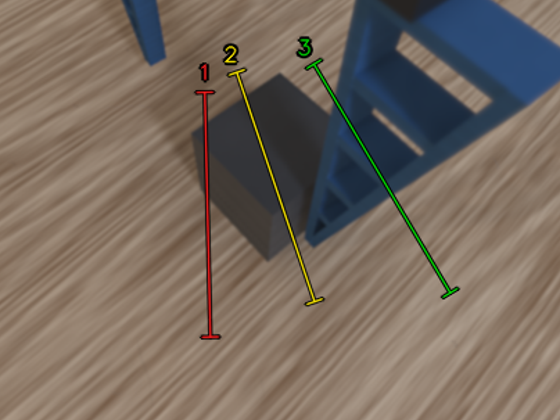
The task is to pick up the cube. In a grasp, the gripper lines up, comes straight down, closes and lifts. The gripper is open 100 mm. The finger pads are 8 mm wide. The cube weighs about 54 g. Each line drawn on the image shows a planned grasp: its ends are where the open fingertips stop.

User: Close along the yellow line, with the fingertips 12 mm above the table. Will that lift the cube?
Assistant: Yes.
